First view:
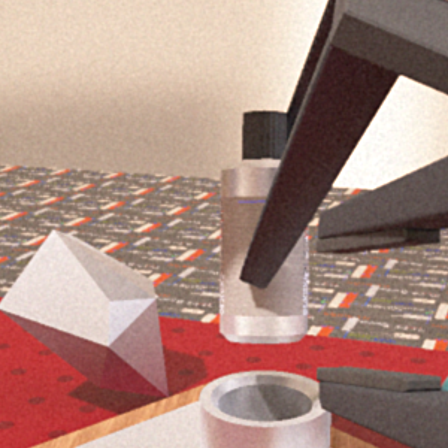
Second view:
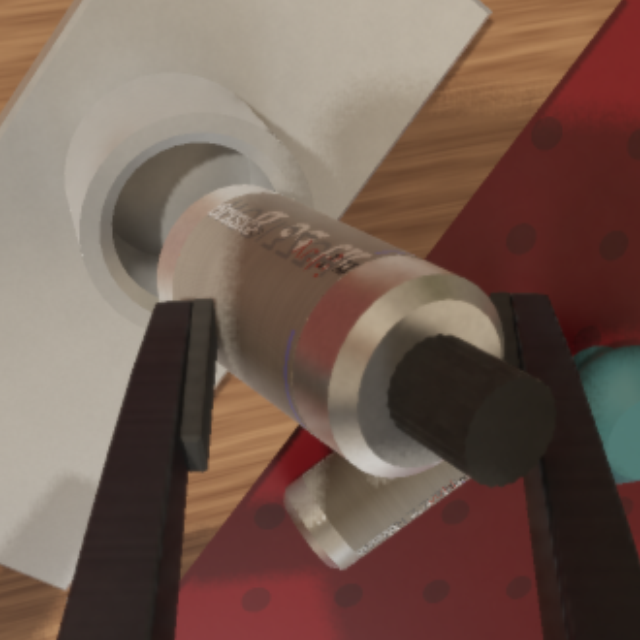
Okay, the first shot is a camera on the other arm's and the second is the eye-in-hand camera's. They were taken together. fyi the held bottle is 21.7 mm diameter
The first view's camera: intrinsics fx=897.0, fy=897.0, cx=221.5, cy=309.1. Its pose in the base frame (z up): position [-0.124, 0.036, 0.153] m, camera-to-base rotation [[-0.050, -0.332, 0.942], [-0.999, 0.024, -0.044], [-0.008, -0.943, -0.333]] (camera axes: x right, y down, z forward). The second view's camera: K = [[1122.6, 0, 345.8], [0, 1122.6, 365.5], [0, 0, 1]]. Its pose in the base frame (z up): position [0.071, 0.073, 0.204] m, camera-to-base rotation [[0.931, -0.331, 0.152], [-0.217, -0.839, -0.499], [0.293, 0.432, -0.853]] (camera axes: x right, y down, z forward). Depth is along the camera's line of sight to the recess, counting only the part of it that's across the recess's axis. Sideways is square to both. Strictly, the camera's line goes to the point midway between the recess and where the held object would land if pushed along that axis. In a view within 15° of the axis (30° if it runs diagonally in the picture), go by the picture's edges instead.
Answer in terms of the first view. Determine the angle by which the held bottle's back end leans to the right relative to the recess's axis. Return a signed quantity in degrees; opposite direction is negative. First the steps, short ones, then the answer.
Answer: Leading end at (264, 339)
50 mm back along its center line: (264, 136)
If it were straight, that would be at (265, 137)
The difference has a component of 1.2 px to the left
At about 4.22 px/mm, that's 1.2 / 4.22 = 0.3 mm
Its back end leans asin(0.3 / 50) = 0° that way
So: 0

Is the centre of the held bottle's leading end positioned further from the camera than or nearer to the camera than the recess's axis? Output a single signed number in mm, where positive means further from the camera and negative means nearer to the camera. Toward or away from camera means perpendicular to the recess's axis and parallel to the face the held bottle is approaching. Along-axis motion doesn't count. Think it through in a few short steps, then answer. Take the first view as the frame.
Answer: The first view: leading end at (264, 339), recess at (265, 396)
The second view: leading end at (229, 264), recess at (200, 230)
Let g be the gap along the axis, d the offset away from the first view's camera, and s the offset to the right in the first view
s ≈ -0.4 mm
In the first view it looks 14.1 mm out along the axis: 0.91 g + 0.42 d = 14.1
In the second view it looks 1.0 mm across the axis (right is positive): 0.96 d - 0.28 s = 1.0
Solving: g = 15.1 mm, d = 0.9 mm
So: +0.9

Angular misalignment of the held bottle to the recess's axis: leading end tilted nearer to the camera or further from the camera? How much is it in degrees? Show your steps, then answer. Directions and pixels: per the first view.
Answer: If it were straight, the held bottle would be seen about 69° from end-on
It's seen about 84° from end-on
Its back end leans 84 - 69 = 15° further from the camera, so its leading end points nearer to the camera
So: 15 degrees nearer
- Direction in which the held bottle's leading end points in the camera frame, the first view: [0.00, 1.00, 0.06]
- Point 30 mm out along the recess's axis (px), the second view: (247, 314)
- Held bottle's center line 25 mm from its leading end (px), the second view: (332, 326)
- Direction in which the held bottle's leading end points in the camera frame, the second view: [-0.54, -0.34, 0.77]
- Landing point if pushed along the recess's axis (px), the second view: (206, 226)
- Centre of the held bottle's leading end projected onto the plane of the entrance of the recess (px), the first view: (263, 395)

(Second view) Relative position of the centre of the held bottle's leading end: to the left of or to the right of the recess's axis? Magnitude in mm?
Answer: 1.0 mm right

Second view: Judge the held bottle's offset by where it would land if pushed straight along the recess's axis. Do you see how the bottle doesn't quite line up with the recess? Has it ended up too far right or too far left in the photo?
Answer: It's ended up too far right.
